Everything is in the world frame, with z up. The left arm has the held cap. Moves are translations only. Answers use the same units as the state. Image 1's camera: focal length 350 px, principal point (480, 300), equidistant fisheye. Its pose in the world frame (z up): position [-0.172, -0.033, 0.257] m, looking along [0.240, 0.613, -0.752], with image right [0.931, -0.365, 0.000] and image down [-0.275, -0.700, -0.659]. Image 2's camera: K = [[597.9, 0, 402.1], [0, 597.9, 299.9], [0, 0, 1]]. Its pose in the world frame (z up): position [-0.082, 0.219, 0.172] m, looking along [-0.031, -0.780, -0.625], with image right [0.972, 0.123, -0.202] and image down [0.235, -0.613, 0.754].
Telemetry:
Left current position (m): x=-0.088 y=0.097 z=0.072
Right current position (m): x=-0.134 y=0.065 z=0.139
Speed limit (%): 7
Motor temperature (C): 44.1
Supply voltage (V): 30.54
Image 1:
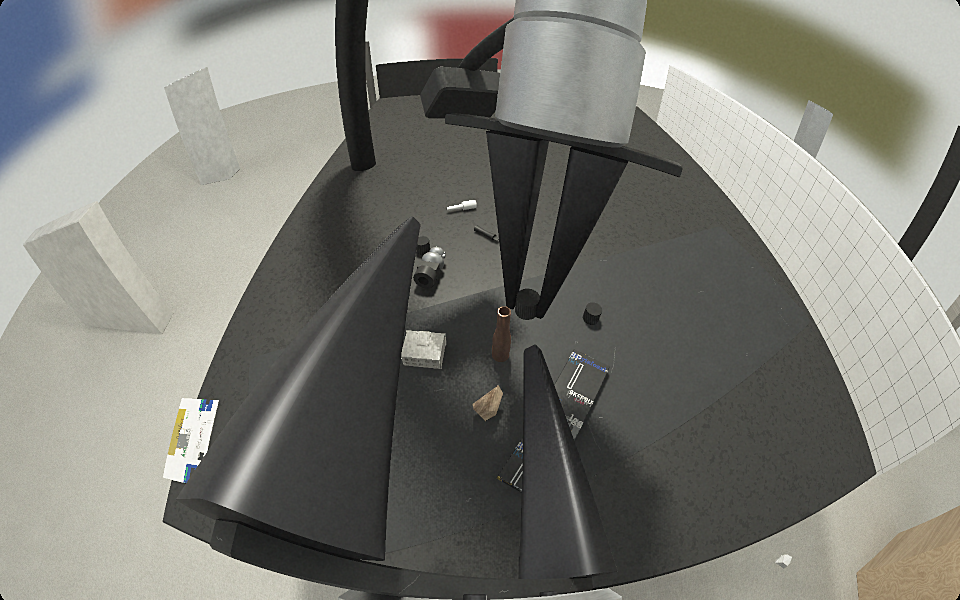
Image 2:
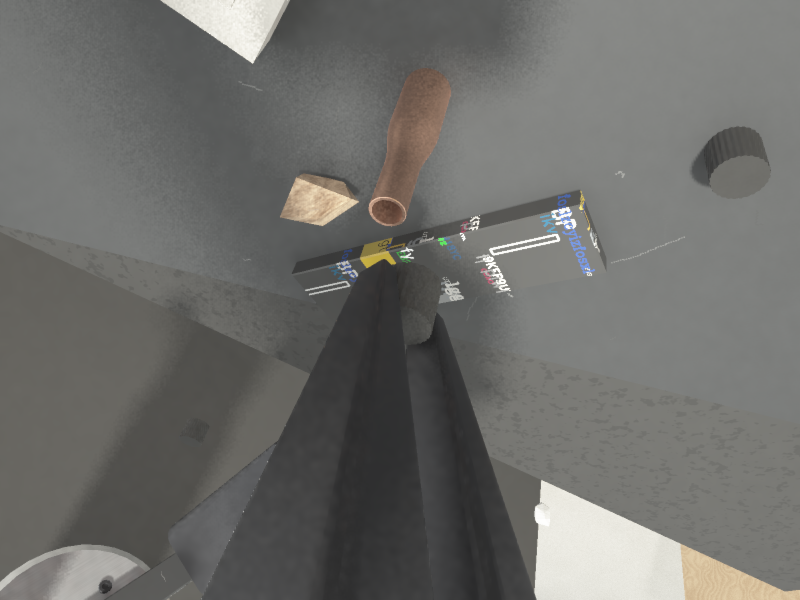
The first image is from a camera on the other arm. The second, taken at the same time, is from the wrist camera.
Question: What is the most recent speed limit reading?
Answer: 7%
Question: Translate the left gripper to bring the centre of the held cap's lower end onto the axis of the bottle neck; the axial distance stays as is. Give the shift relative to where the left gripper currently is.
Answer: x=-0.010 y=0.013 z=0.000
